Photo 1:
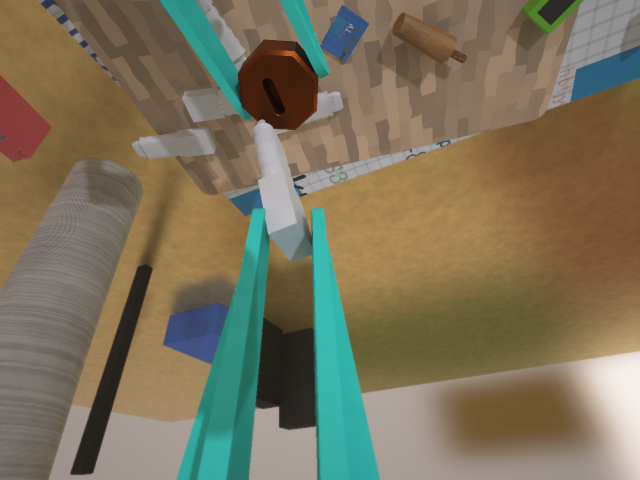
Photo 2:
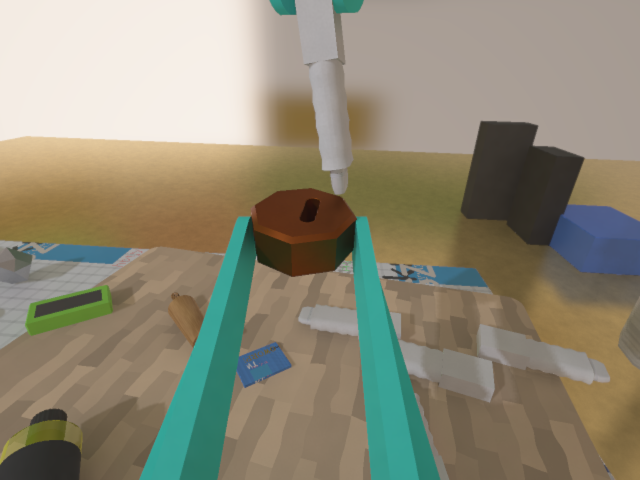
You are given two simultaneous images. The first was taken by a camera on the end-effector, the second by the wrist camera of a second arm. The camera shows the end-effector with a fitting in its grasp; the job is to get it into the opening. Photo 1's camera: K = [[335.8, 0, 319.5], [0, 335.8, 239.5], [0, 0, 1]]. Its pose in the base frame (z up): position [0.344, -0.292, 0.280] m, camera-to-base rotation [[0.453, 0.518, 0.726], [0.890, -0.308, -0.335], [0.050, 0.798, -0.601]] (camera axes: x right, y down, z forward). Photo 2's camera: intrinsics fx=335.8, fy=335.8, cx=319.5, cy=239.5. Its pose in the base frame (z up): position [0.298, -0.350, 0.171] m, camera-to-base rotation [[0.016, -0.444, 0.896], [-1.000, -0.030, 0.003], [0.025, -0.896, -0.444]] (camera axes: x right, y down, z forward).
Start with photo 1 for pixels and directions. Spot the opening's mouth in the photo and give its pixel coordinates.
(273, 97)
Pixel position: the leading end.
(266, 131)
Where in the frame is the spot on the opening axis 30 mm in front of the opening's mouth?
(266, 127)
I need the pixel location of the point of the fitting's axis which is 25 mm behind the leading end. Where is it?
(273, 162)
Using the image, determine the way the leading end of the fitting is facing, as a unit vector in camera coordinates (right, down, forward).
[-0.24, -0.78, 0.58]
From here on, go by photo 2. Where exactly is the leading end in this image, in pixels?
(341, 189)
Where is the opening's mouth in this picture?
(310, 209)
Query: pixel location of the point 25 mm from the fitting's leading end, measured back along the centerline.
(333, 124)
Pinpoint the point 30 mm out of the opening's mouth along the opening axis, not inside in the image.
(310, 128)
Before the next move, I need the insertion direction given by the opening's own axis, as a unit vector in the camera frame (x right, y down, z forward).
[-0.02, 0.82, 0.57]
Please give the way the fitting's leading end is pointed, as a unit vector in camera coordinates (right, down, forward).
[0.14, 0.92, 0.36]
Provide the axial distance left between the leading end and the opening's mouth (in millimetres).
2.6
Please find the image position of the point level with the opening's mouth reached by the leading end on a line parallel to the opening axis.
(341, 195)
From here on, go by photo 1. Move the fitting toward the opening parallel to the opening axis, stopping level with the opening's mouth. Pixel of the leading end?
(266, 128)
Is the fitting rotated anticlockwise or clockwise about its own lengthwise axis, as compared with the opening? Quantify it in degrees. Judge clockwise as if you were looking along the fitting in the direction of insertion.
1° clockwise
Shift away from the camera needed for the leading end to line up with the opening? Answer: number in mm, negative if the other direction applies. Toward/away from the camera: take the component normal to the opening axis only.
-17.0
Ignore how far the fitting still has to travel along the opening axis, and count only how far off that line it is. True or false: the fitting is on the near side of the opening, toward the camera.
False
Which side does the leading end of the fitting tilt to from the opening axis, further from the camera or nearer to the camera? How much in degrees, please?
2° nearer
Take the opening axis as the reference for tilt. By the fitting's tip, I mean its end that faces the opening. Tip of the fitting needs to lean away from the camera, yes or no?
Yes
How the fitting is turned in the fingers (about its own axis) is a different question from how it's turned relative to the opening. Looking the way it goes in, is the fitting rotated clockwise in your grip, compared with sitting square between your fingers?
No
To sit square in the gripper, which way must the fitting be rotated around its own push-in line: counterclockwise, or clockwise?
It must be rotated clockwise, by 19 degrees.
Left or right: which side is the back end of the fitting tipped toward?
Right
